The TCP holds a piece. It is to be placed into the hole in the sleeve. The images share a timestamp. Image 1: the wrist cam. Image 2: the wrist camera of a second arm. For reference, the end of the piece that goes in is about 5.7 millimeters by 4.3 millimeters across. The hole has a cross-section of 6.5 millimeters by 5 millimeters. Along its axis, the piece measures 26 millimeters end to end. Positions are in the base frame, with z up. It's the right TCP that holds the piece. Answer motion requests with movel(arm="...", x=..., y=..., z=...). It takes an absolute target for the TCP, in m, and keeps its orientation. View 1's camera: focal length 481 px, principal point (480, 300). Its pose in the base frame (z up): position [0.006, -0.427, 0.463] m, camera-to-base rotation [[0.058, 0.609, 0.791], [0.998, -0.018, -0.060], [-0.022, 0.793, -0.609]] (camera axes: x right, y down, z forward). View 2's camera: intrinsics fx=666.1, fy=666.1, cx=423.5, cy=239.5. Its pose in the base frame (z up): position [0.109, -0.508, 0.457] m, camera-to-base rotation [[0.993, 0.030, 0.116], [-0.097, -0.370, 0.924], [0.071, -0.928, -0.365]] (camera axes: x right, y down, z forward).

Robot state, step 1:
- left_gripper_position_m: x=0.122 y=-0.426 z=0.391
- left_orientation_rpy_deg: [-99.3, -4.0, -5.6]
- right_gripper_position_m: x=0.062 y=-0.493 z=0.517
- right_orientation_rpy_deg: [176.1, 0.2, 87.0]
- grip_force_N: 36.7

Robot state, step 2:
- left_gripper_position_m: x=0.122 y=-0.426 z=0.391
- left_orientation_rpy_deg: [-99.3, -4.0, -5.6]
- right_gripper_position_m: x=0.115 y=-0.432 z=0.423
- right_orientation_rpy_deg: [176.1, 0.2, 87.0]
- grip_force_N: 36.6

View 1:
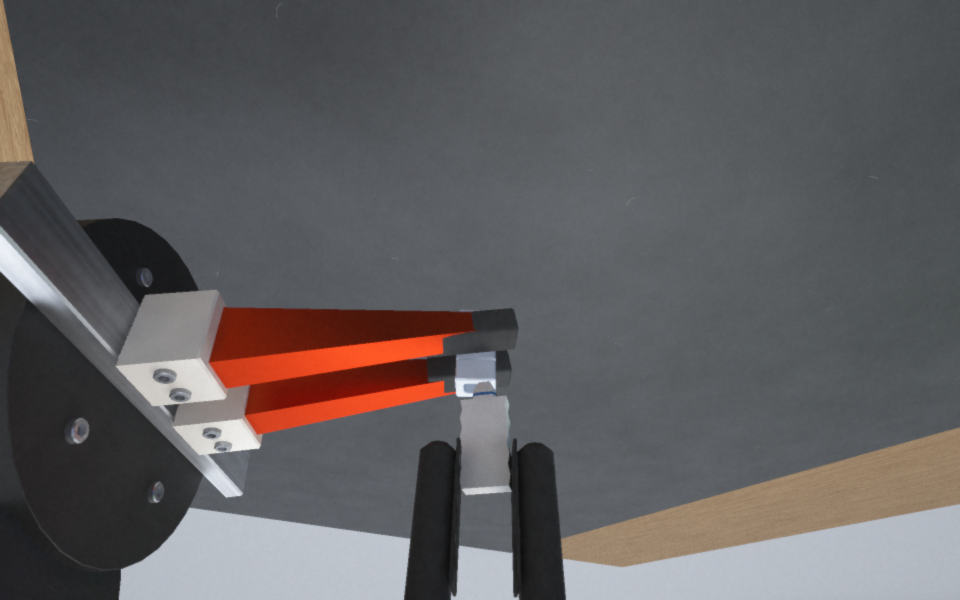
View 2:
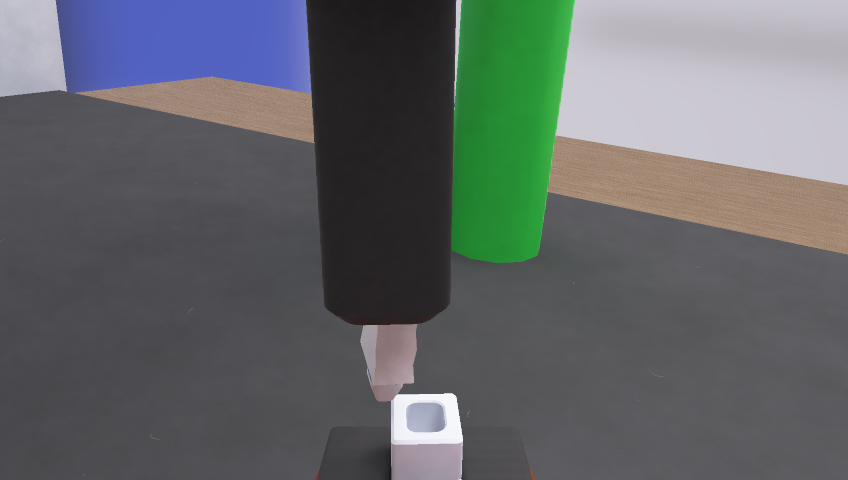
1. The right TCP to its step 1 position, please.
movel(arm="right", x=0.062, y=-0.493, z=0.517)

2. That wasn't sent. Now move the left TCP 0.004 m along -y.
movel(arm="left", x=0.122, y=-0.430, z=0.391)
